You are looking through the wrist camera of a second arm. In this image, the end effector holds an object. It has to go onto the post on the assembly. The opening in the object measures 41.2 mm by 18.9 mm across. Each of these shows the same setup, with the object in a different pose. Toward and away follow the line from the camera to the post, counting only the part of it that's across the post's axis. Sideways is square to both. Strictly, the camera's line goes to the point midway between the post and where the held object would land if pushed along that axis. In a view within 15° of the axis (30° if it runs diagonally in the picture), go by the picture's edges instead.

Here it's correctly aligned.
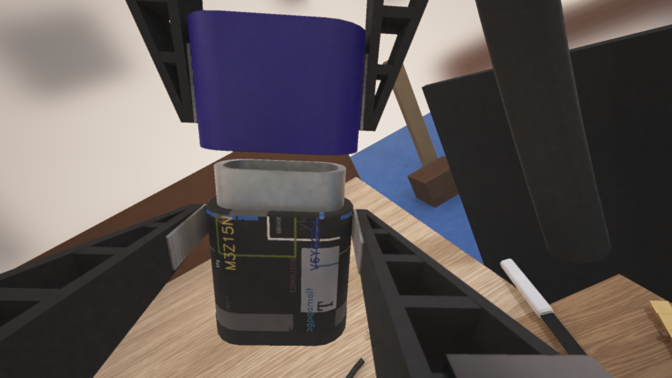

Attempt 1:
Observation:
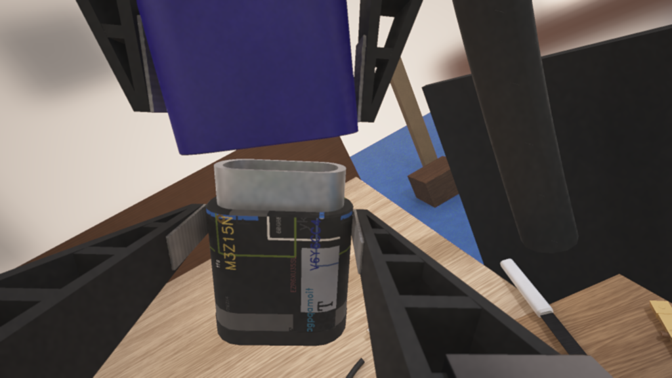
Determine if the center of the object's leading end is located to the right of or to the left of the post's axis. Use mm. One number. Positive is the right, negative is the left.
-2
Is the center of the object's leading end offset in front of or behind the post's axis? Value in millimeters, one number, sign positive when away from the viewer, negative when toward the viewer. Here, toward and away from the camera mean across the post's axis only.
-8
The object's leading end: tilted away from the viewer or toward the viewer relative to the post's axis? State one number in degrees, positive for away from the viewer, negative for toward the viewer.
-2

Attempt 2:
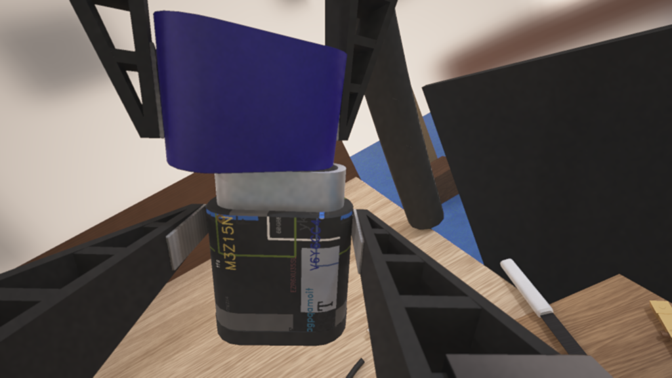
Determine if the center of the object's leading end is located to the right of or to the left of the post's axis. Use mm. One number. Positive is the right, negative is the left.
-7
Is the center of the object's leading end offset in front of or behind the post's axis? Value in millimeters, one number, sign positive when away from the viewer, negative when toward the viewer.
-2
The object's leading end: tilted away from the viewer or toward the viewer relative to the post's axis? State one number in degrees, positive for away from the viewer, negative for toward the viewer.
4

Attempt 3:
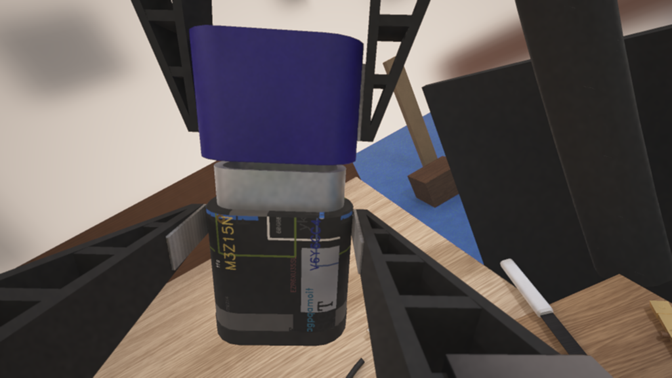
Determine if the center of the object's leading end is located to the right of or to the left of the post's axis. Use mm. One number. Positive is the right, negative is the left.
0
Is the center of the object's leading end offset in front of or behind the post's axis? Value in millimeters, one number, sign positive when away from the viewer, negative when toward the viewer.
1
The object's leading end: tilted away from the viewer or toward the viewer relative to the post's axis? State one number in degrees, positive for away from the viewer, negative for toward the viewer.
0

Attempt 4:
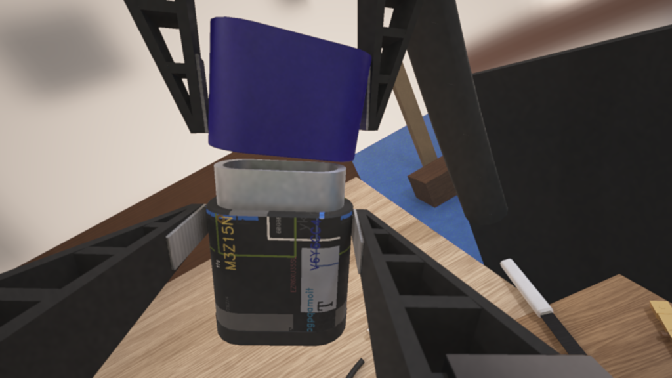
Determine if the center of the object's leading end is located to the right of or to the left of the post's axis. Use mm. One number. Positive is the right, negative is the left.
1
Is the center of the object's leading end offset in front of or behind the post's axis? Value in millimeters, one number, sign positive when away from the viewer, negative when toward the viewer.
5

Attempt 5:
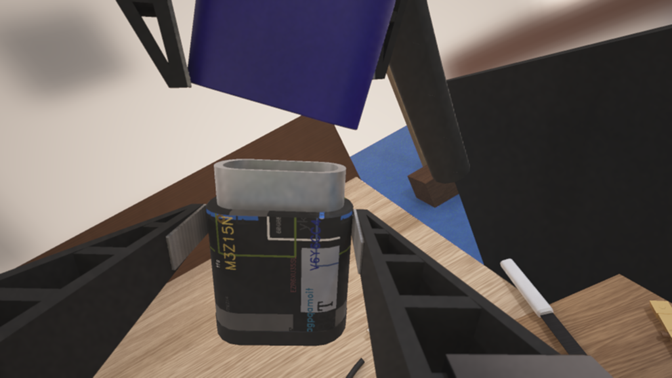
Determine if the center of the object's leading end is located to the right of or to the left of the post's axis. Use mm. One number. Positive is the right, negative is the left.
-1
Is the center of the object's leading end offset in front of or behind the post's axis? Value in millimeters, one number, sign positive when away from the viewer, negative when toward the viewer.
-4

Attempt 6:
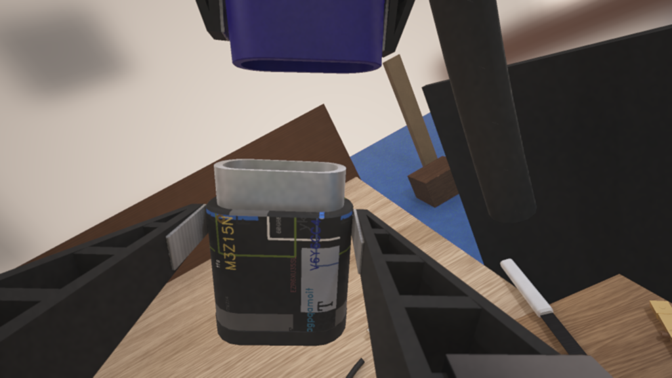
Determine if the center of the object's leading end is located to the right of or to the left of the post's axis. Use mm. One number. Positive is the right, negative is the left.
8
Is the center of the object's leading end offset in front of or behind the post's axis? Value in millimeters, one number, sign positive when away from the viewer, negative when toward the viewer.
9

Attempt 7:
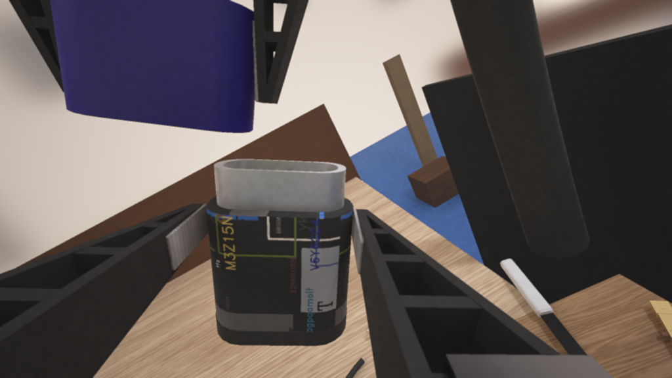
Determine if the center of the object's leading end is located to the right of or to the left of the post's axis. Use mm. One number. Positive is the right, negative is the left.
-30
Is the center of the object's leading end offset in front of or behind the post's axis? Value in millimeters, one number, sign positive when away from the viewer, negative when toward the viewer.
13
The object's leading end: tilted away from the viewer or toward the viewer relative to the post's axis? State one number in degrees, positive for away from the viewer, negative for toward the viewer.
5
